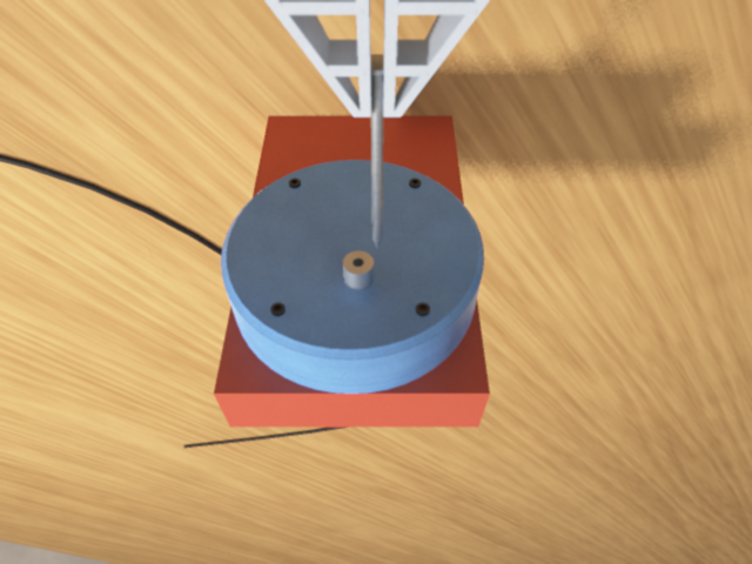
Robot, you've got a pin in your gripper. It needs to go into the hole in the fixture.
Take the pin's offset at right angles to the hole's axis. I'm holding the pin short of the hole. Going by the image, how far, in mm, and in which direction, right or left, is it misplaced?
5 mm, right
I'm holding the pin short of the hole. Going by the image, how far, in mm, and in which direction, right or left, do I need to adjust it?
5 mm, left
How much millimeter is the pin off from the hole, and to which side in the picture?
5 mm to the right
